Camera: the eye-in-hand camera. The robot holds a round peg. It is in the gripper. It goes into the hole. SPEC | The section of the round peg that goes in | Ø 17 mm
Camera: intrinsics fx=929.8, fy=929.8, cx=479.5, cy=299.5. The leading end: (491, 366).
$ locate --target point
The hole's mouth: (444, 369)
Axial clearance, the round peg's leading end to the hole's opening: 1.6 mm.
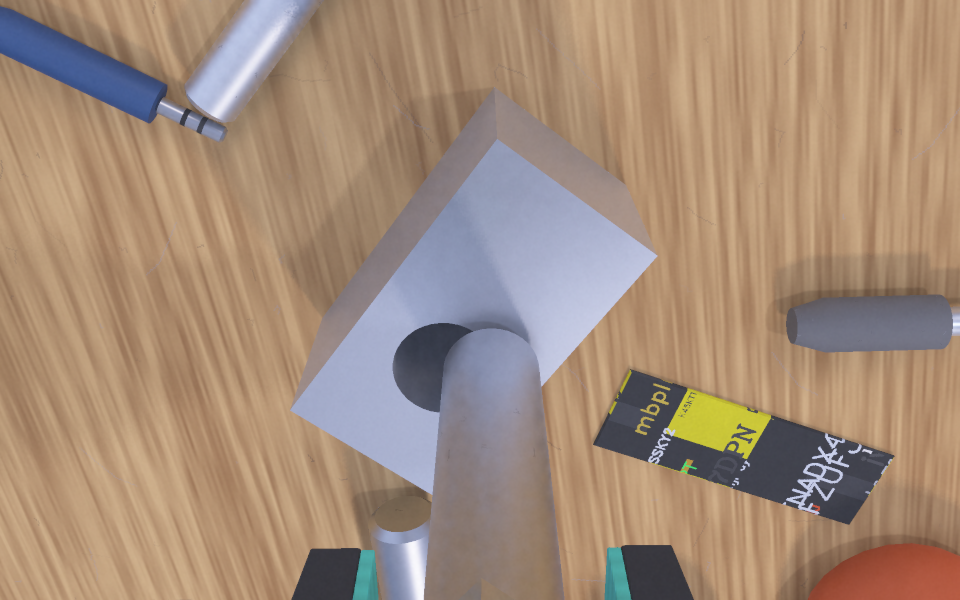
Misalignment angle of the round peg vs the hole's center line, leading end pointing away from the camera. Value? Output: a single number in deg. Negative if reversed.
0.9
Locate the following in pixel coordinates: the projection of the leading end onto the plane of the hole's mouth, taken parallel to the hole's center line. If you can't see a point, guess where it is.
(491, 362)
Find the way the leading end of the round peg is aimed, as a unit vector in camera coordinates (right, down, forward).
[0.01, -0.41, 0.91]
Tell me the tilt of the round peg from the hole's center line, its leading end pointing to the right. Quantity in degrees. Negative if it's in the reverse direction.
0.3
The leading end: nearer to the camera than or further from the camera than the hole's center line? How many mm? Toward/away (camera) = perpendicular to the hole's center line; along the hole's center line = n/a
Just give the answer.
Nearer, 1.6 mm
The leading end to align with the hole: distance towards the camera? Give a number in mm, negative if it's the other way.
-1.6
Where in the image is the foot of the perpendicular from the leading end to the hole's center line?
(443, 373)
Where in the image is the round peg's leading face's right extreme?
(528, 367)
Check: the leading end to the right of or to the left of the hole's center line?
Right
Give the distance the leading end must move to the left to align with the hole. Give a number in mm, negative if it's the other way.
8.5
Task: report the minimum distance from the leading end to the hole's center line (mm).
8.6 mm
